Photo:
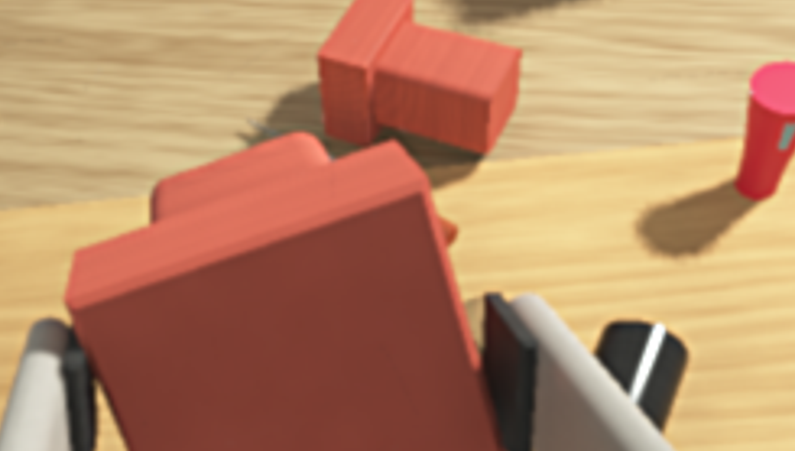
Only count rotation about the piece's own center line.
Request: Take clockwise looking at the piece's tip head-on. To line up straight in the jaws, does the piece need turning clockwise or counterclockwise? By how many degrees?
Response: Counterclockwise, 17 degrees
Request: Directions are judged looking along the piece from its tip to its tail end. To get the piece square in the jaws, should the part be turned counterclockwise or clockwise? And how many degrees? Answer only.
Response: Counterclockwise, 17 degrees
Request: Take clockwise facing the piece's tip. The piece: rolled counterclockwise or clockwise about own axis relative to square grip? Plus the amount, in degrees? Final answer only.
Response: Clockwise, 17 degrees
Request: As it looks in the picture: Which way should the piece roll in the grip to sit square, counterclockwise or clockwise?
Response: Clockwise
